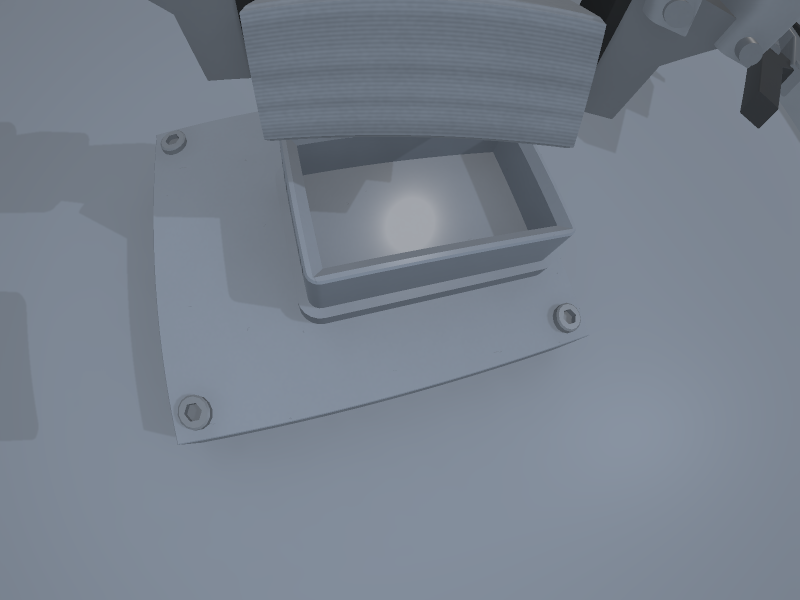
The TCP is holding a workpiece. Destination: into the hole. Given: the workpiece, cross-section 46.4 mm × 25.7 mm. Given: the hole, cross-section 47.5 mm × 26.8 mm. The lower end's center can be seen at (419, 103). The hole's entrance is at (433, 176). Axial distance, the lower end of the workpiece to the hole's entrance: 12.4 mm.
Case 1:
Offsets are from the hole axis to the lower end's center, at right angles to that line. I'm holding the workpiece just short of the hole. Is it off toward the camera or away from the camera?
It's off away from the camera.
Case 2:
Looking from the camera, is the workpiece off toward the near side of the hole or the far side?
Far side
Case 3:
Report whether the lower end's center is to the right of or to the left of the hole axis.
Left
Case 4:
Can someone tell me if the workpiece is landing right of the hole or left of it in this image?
It's landing left of it.
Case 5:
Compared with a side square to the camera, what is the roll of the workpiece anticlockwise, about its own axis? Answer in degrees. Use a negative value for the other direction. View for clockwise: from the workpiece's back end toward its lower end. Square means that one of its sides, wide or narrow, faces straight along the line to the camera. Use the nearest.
2
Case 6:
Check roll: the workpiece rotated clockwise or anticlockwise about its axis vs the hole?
Clockwise
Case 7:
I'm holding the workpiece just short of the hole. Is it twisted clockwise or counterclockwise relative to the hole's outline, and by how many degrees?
Clockwise, 19 degrees.
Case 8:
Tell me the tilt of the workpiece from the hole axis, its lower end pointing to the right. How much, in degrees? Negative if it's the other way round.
14
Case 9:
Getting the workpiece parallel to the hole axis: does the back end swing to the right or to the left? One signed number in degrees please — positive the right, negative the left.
14
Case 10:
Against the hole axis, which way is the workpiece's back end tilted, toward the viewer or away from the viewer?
Away
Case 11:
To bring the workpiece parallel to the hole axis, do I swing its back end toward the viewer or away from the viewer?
Toward
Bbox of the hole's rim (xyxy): [296, 119, 562, 263]
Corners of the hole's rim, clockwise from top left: (296, 139), (511, 119), (562, 221), (322, 263)
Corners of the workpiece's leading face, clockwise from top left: (303, 81), (529, 87), (567, 148), (271, 140)
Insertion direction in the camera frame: [-0.17, 0.31, 0.94]
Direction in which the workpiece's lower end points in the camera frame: [0.00, 0.61, 0.79]
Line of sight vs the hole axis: 39°
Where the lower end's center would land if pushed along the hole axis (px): (406, 148)
